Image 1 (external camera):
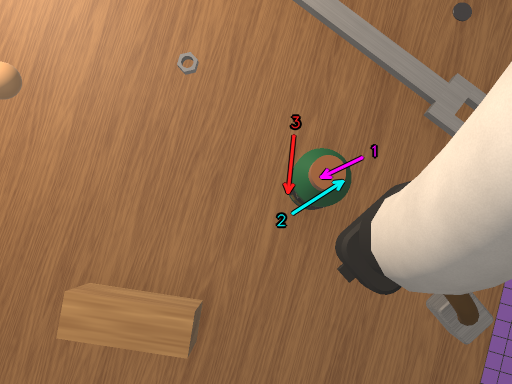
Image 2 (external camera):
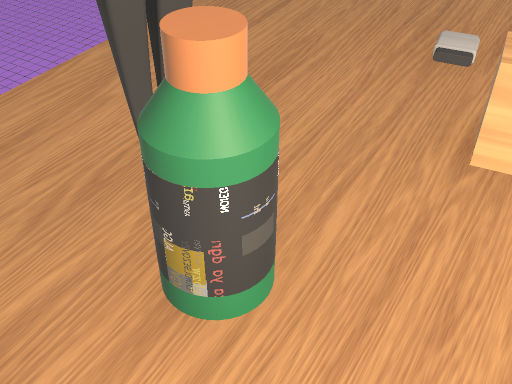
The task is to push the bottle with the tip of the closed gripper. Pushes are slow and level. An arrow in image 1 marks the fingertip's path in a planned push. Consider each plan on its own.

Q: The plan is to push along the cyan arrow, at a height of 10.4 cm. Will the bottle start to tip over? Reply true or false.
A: true

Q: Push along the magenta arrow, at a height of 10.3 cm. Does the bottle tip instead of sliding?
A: Yes.
